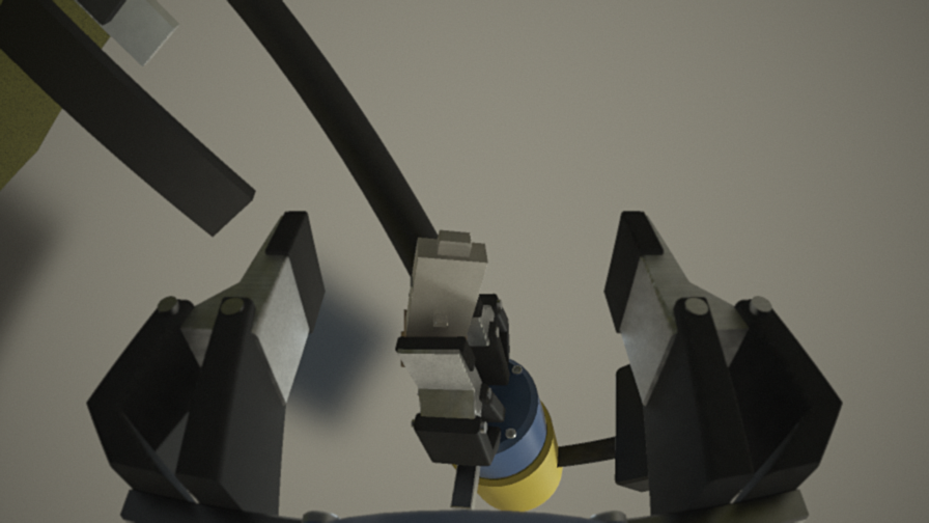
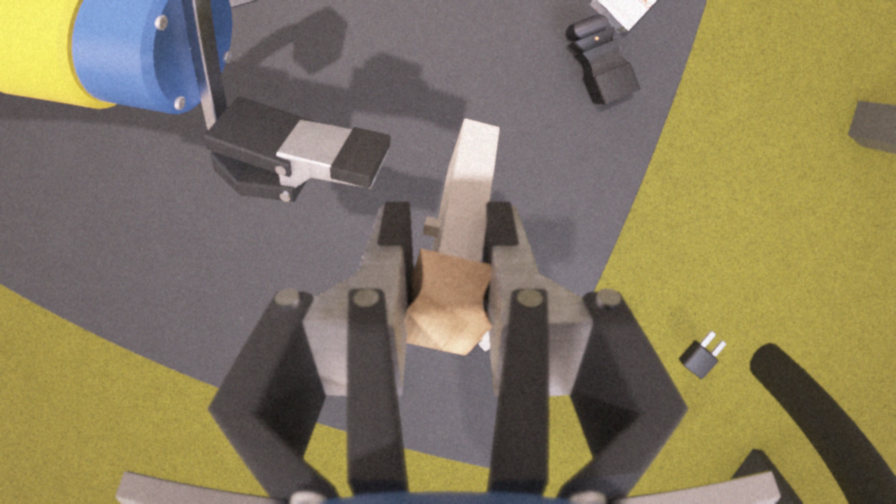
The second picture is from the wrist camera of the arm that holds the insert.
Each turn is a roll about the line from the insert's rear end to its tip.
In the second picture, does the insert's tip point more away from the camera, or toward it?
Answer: Away

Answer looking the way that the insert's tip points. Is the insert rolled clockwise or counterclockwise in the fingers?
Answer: Clockwise

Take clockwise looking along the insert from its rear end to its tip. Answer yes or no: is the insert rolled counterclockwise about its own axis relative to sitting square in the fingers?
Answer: No

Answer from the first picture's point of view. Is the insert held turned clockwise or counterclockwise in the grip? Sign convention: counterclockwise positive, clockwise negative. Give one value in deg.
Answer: 11

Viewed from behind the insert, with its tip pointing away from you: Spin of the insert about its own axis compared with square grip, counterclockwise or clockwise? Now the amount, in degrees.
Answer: 11° clockwise
